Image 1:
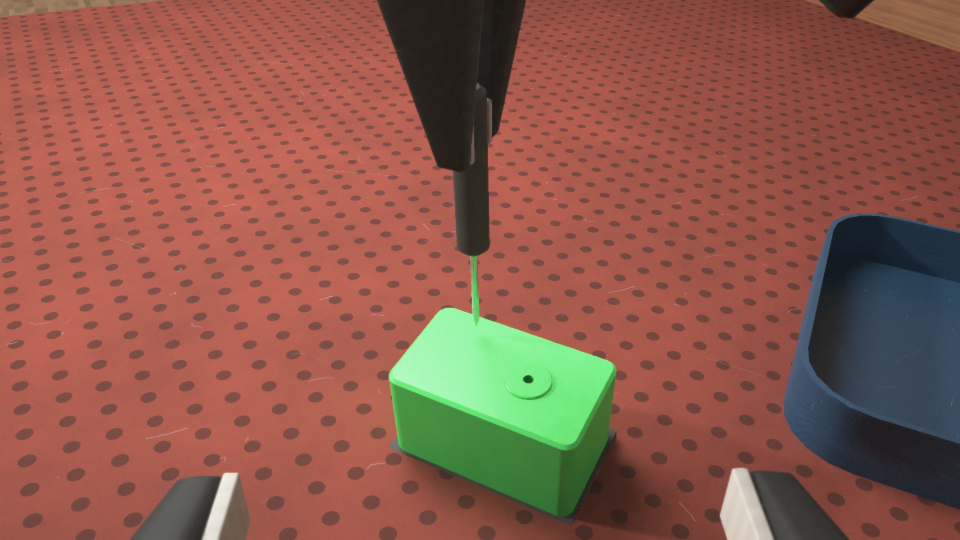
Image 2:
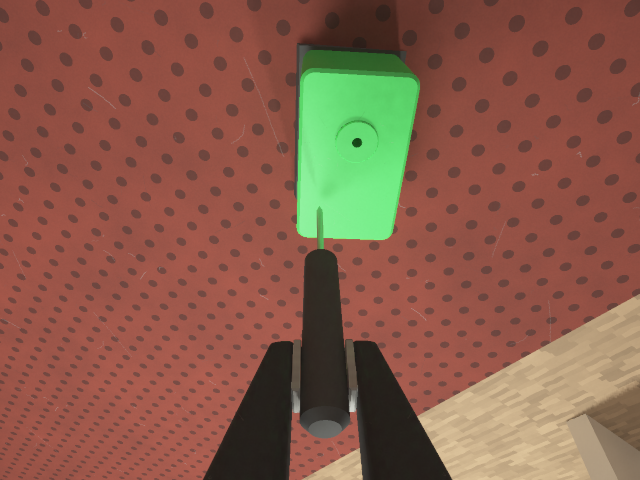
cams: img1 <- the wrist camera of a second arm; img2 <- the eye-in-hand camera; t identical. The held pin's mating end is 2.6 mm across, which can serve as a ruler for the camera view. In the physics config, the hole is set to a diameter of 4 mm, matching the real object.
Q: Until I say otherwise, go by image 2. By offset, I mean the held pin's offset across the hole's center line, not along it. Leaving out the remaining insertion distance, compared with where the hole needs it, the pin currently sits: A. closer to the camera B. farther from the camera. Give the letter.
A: B
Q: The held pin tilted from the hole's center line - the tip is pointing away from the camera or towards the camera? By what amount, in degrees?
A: 0°
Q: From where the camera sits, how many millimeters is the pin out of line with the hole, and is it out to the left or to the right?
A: 18.0 mm, to the left
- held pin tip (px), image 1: [476, 325]
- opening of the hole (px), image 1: [528, 379]
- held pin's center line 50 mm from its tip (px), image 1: [472, 216]
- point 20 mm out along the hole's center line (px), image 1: [529, 338]
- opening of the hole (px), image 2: [357, 142]
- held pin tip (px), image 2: [319, 206]
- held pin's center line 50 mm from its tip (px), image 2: [321, 285]
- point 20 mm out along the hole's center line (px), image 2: [362, 163]
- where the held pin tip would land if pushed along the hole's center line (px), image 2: [319, 203]
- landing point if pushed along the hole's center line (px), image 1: [476, 331]
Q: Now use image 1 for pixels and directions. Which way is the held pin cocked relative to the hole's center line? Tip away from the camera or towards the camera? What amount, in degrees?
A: 0°
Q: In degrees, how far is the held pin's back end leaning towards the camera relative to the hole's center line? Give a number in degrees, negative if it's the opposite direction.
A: 0
